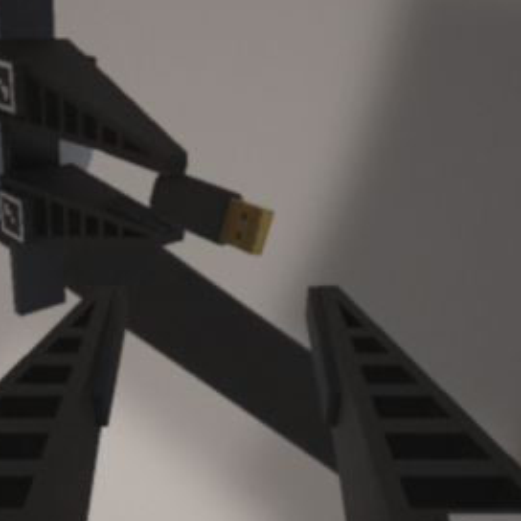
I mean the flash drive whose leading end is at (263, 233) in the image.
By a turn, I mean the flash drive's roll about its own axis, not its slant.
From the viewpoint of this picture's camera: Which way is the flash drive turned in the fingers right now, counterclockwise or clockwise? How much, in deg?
18° clockwise
